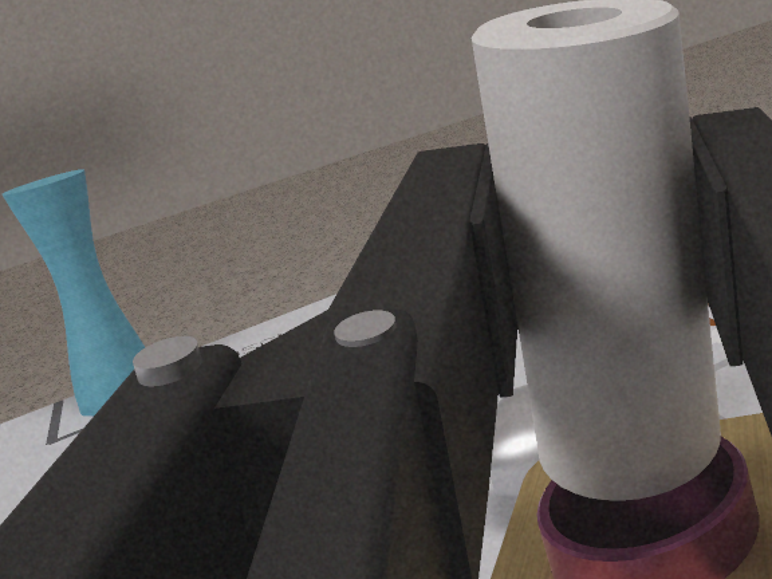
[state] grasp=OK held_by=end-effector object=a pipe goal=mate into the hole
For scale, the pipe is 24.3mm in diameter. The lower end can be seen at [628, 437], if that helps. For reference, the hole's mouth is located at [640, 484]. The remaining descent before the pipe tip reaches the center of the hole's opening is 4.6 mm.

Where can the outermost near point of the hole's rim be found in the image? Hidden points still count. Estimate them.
[655, 542]
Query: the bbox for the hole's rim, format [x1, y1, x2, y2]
[548, 431, 733, 548]
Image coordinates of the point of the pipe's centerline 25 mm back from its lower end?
[606, 266]
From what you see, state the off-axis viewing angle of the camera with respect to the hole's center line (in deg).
58.3
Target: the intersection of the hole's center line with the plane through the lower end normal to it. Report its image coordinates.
[632, 452]
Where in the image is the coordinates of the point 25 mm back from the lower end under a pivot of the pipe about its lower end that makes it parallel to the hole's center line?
[582, 262]
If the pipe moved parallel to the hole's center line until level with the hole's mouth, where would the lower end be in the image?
[637, 468]
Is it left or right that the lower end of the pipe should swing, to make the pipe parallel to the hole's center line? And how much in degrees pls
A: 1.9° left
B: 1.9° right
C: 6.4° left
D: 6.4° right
D
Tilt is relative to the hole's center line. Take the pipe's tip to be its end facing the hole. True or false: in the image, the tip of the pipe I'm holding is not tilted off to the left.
False
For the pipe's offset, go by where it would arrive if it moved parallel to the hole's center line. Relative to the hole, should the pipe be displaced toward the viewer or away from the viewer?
Toward the viewer
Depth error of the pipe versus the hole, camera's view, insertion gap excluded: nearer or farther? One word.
farther
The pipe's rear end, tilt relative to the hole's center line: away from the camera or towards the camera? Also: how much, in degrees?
6.6° towards
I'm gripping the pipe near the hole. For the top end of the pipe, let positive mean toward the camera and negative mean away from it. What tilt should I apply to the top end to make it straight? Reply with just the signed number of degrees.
-6.6
